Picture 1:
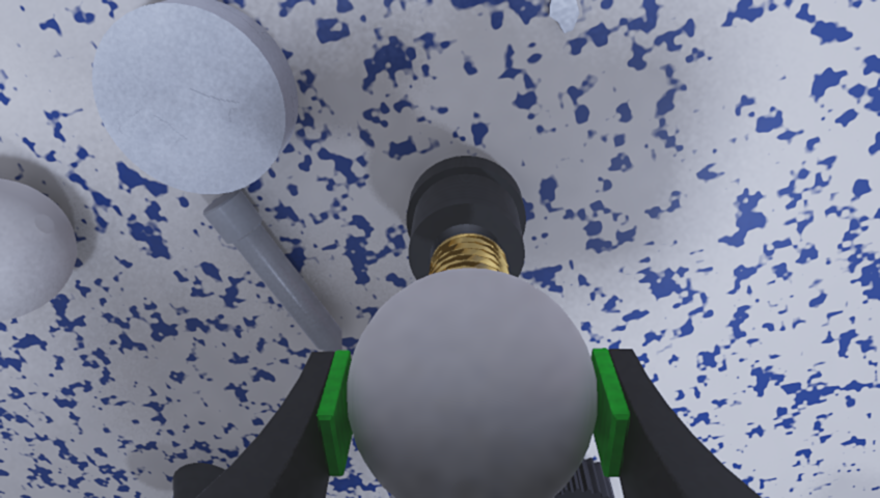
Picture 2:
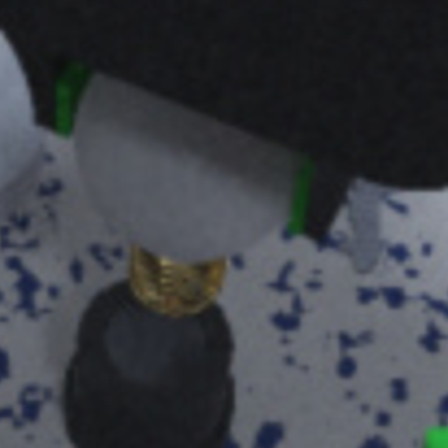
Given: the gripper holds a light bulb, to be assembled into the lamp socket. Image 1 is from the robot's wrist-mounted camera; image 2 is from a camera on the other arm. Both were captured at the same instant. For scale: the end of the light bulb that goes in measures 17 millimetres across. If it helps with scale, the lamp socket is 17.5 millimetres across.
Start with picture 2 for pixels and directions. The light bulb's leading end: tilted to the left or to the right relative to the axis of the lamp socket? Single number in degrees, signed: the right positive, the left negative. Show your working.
Leading end at (175, 277)
30 mm back along its center line: (190, 174)
If it were straight, that would be at (188, 178)
The difference has a component of 1.4 px to the right
At about 6.26 px/mm, that's 1.4 / 6.26 = 0.2 mm
Its rear end leans asin(0.2 / 30) = 0° that way
Final answer: 0
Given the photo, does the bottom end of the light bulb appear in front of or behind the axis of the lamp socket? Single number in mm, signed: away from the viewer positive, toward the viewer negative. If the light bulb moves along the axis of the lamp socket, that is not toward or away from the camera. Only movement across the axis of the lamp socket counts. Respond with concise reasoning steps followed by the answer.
Picture 2: leading end at (175, 277), lamp socket at (154, 342)
Picture 1: leading end at (468, 266), lamp socket at (466, 256)
Let g be the gap along the axis, d the offset away from picture 2's camera, and s the offset to the right in picture 2
s ≈ 2.3 mm
In picture 2 it looks 11.6 mm out along the axis: 0.5 g + 0.87 d - 0.01 s = 11.6
In picture 1 it looks 2.1 mm out along the axis: 0.5 g - 0.82 d - 0.29 s = 2.1
Solving: g = 14.1 mm, d = 5.2 mm
Final answer: 5.2
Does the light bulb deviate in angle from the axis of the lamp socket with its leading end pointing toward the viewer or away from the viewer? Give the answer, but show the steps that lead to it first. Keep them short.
If it were straight, the light bulb would be seen about 32° from end-on
It's seen about 34° from end-on
Its rear end leans 34 - 32 = 2° away from the viewer, so its leading end points toward the viewer
Final answer: Toward
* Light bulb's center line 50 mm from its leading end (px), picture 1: (471, 445)
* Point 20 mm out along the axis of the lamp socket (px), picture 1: (467, 304)
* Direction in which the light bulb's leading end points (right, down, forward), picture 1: [0.04, -0.46, 0.89]
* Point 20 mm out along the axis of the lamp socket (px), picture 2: (161, 283)
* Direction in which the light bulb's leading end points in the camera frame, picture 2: [-0.02, 0.62, 0.78]
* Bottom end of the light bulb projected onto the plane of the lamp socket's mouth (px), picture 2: (170, 318)
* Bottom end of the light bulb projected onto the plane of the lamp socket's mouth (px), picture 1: (467, 235)
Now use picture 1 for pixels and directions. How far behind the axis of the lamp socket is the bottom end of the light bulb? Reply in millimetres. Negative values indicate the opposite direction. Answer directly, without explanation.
-5.7
